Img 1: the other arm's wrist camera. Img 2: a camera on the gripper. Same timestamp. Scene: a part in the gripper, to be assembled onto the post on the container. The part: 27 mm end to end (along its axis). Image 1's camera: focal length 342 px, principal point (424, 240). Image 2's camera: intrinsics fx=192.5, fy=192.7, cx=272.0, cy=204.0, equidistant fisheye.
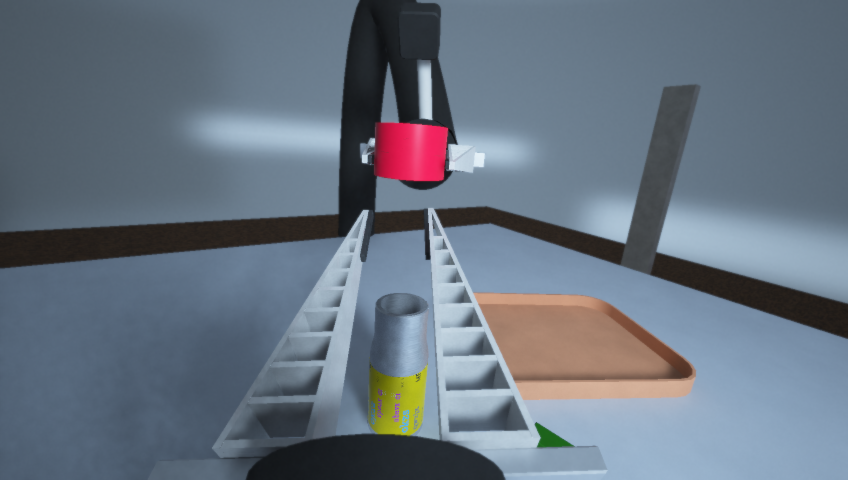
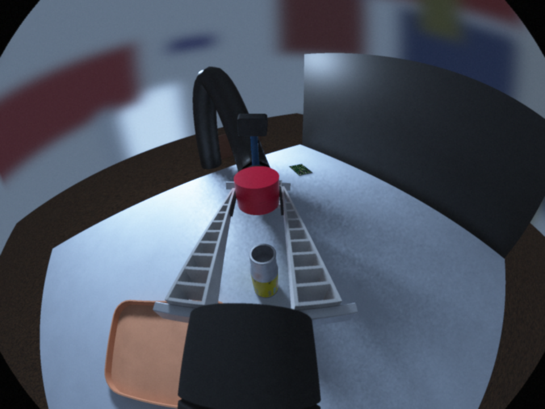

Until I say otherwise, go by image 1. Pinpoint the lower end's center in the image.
(408, 176)

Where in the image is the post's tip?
(402, 303)

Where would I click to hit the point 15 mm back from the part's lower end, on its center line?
(410, 149)

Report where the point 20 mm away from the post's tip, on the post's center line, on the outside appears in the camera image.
(404, 273)

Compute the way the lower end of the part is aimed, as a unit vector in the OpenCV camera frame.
[-0.07, 0.96, 0.27]

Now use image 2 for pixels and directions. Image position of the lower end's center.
(258, 201)

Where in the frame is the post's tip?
(262, 253)

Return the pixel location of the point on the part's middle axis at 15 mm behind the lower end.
(257, 188)

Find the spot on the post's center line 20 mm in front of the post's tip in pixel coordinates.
(261, 242)

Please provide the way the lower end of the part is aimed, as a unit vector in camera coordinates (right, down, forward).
[0.02, 0.80, 0.61]

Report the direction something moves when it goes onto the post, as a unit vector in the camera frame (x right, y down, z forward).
[0.02, 0.80, 0.61]

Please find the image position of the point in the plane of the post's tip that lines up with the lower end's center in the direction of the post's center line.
(263, 253)

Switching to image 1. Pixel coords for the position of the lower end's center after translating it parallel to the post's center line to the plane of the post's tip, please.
(401, 303)
